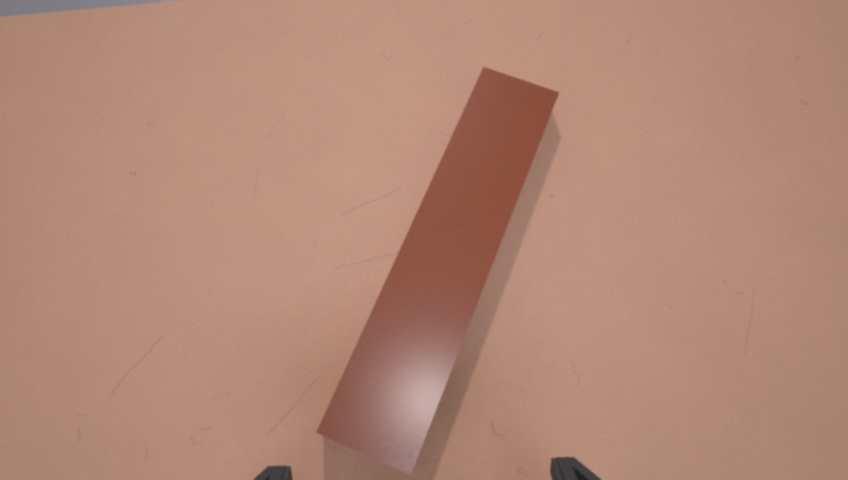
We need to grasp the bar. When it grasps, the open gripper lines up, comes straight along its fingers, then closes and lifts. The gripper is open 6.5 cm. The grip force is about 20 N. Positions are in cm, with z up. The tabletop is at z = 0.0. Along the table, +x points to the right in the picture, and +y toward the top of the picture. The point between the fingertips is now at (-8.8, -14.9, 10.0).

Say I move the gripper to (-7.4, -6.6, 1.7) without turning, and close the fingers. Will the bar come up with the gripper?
No.
